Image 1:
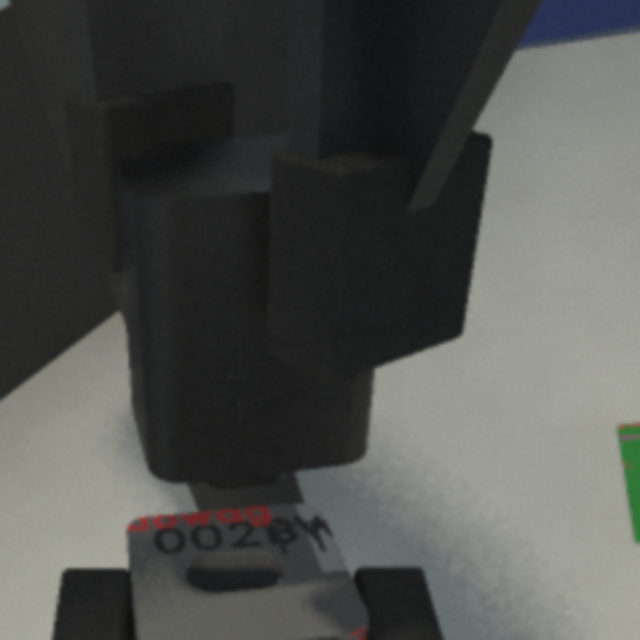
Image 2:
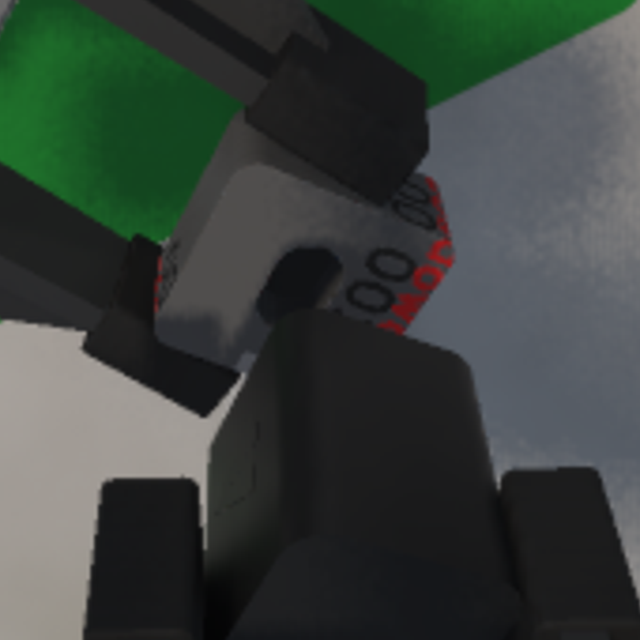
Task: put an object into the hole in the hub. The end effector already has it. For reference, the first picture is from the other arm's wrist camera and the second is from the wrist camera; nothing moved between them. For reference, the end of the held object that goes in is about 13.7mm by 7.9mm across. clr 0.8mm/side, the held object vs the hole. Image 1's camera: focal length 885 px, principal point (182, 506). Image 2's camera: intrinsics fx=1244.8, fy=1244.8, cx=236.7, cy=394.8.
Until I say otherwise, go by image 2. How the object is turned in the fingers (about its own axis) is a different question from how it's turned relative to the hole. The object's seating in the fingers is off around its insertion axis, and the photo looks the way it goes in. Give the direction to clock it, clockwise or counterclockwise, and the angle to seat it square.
counterclockwise, 24°
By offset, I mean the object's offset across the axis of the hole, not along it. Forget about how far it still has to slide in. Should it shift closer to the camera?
Yes
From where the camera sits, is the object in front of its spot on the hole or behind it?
behind
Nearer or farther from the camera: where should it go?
nearer
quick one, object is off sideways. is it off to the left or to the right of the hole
to the right
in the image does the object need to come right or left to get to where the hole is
left
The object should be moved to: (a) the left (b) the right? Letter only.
a
